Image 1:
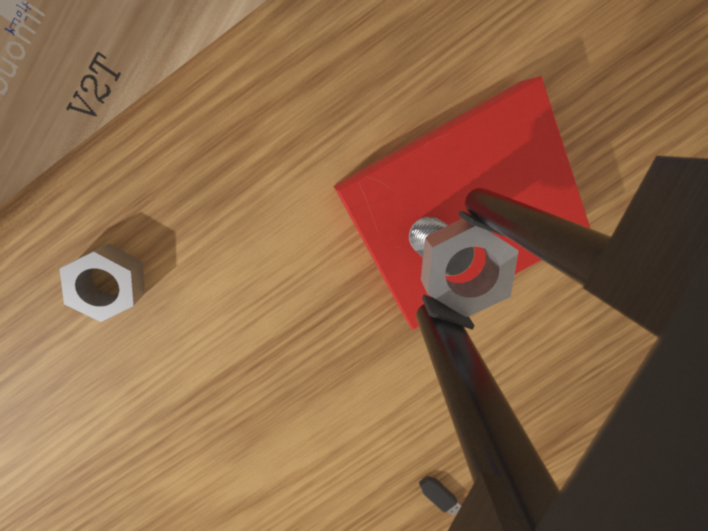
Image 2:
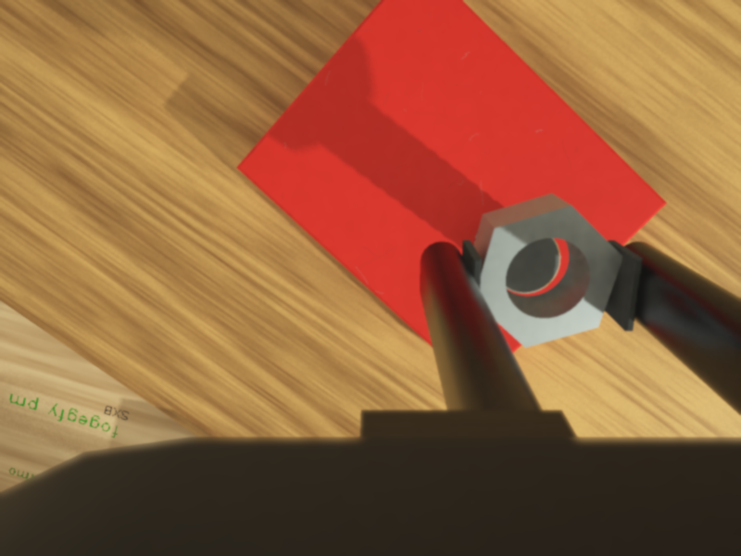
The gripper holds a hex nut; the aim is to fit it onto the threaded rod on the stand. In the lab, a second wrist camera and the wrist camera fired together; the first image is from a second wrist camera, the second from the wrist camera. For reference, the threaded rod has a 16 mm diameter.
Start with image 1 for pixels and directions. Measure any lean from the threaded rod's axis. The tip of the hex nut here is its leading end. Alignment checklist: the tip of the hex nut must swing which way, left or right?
left
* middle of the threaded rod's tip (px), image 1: (453, 255)
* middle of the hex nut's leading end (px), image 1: (460, 259)
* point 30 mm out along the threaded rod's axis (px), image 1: (493, 285)
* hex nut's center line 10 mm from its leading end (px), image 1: (469, 269)
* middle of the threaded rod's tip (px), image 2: (526, 260)
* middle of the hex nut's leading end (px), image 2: (530, 259)
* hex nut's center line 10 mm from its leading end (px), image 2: (542, 273)
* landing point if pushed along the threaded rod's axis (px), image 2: (526, 256)
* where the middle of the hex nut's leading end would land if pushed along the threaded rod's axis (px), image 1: (455, 256)
